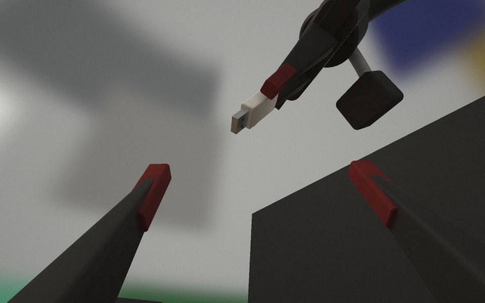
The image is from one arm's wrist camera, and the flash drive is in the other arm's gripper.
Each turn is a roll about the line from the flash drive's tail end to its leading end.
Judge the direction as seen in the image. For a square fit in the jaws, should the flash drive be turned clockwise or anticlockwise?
clockwise
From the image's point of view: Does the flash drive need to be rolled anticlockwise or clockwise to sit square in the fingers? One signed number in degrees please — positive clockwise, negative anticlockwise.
+19
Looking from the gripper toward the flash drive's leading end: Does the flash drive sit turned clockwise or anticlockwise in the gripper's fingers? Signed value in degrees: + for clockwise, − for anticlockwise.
+19
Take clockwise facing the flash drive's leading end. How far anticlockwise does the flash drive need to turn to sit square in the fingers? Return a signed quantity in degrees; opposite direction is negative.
-19
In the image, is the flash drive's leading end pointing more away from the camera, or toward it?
toward
